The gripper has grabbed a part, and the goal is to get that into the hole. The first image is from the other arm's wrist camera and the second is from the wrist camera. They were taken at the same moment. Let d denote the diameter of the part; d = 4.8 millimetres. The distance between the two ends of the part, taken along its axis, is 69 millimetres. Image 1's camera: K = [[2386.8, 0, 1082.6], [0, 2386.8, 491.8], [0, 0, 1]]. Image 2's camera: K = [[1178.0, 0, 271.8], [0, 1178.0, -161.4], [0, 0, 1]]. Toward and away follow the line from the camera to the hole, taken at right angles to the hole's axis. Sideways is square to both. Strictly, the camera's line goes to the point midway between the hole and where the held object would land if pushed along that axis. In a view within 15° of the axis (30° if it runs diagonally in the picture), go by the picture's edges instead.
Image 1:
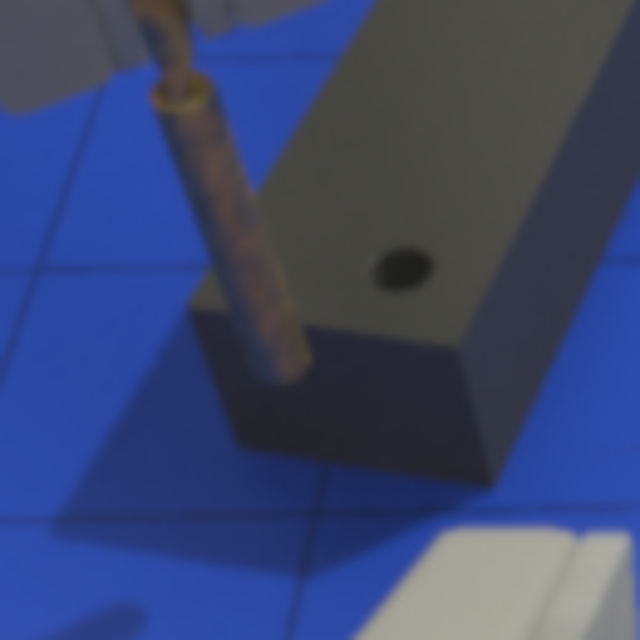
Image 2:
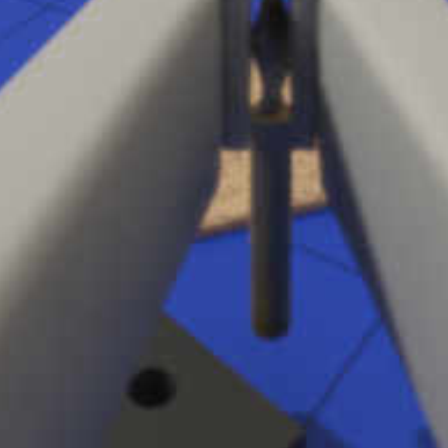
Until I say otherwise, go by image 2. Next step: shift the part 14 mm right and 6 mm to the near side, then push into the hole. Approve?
Not yet. That move goes the wrong way. Tilt the part's tail end 2 degrees to the near side, pivoting on its bottom. Shift the part 14 mm left and 6 mm to the near side. Then push it straight in.
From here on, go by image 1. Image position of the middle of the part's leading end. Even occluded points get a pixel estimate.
(281, 366)
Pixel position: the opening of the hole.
(400, 268)
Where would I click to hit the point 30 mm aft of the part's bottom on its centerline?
(184, 97)
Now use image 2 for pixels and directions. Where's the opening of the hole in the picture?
(152, 386)
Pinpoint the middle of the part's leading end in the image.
(271, 328)
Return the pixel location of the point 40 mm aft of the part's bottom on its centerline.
(270, 36)
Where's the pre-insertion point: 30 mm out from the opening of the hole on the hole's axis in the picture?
(136, 177)
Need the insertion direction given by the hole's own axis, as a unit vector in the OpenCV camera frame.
[0.02, 0.92, 0.40]
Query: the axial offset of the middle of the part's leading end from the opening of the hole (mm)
1 mm
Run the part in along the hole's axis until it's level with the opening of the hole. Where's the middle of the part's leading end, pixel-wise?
(271, 336)
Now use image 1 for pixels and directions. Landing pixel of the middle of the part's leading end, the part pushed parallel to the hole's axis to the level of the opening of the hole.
(285, 378)
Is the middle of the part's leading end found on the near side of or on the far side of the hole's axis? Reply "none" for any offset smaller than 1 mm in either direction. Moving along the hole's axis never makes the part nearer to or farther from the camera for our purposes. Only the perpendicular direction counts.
near side
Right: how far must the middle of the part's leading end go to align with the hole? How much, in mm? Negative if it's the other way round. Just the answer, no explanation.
12
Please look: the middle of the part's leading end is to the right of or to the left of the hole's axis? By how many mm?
left, 12 mm
